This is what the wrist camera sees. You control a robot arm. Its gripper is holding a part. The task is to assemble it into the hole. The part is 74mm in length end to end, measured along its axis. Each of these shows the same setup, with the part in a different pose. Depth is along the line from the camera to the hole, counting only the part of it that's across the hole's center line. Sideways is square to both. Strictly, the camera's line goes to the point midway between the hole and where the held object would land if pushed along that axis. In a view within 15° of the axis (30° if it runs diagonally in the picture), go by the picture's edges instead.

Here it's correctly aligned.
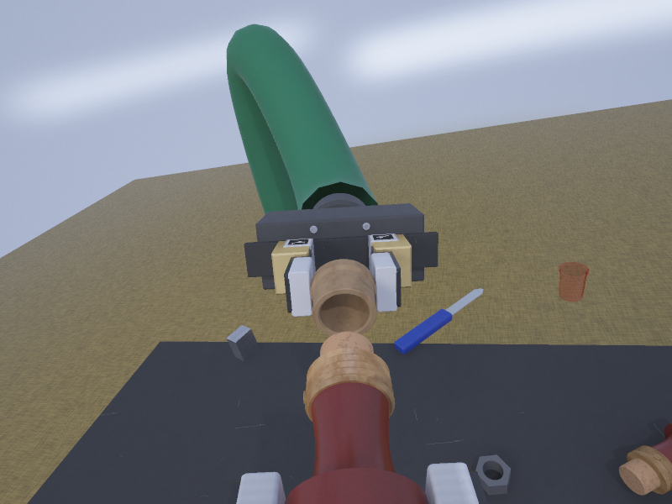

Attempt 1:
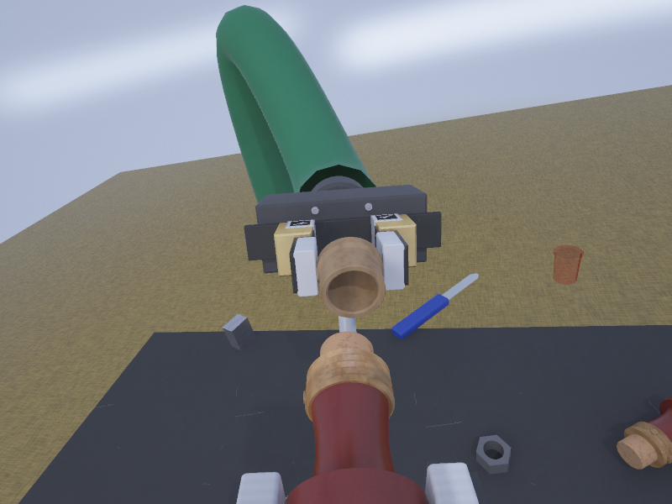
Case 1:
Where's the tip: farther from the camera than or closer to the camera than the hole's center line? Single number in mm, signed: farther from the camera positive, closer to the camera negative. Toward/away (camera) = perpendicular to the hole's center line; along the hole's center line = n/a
+9.4
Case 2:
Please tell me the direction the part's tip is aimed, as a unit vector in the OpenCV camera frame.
[-0.02, -0.50, 0.87]
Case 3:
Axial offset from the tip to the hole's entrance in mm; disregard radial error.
24.3 mm

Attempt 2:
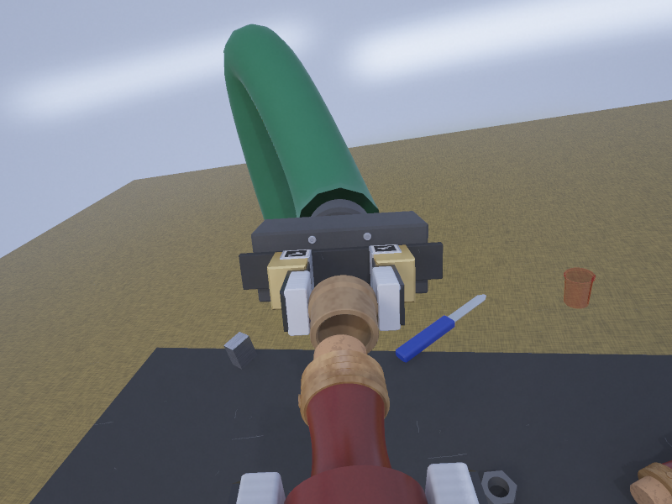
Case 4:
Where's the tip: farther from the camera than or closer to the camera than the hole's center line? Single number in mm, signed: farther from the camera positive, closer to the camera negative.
+1.5
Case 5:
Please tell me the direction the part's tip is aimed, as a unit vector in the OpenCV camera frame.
[-0.06, -0.47, 0.88]
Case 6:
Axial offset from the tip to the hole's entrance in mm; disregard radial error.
8.5 mm

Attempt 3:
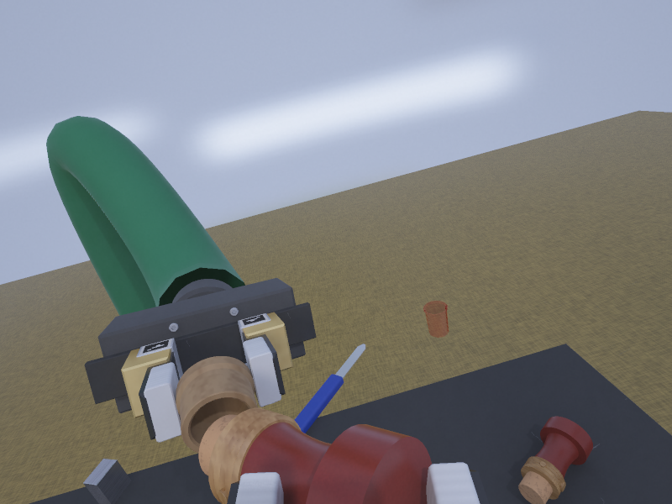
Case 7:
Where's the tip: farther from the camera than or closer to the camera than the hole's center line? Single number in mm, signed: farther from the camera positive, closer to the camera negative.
+1.8
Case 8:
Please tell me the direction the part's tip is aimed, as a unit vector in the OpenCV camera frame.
[-0.77, 0.06, 0.63]
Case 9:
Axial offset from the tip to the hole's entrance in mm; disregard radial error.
8.5 mm

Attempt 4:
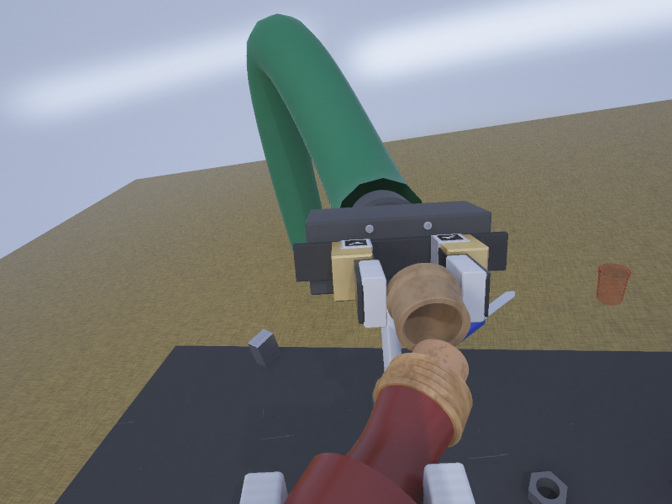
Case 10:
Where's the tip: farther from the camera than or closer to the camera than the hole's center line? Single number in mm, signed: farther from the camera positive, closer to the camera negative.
+7.9
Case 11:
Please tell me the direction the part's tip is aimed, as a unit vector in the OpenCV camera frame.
[0.52, -0.46, 0.72]
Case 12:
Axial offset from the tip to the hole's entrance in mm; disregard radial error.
9.5 mm

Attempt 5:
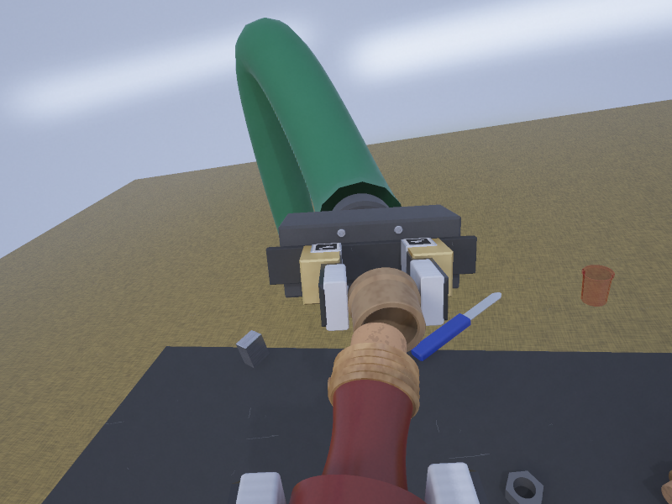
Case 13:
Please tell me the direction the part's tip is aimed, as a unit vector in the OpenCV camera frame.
[0.17, -0.59, 0.79]
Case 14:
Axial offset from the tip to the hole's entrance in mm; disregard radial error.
4.9 mm

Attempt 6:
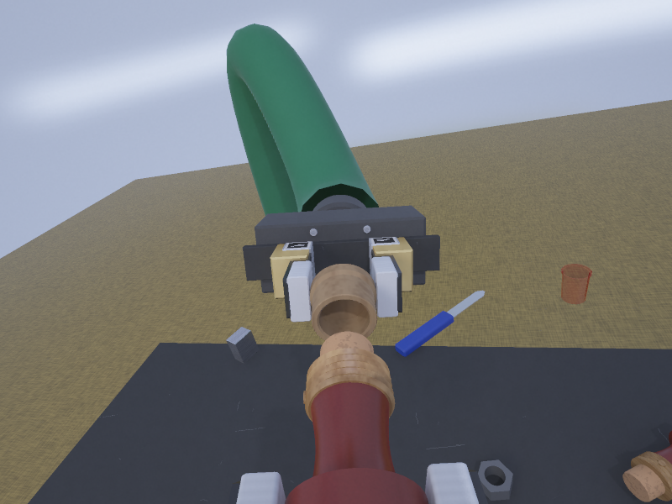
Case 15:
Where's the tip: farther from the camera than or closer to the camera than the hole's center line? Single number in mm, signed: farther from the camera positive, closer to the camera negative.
+0.1
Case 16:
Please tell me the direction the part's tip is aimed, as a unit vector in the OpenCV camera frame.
[-0.02, -0.50, 0.87]
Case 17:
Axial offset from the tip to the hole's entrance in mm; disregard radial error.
17.8 mm

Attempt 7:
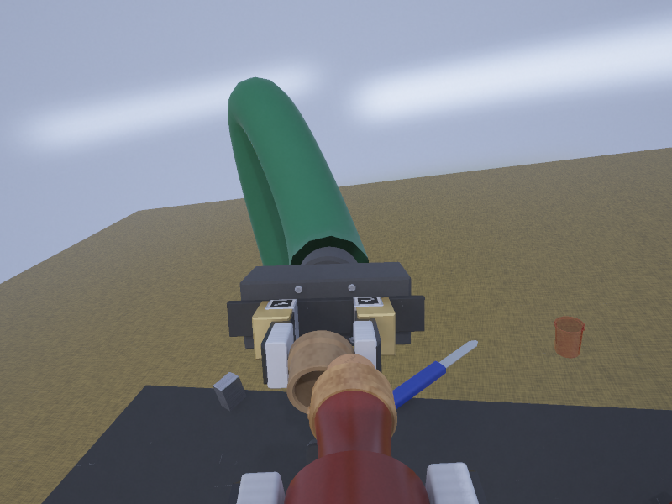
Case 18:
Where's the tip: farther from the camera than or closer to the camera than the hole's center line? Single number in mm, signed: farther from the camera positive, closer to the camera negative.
-11.7
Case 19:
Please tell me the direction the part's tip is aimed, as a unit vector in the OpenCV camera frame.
[0.01, -0.30, 0.96]
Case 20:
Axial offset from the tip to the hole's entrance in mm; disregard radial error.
2.3 mm
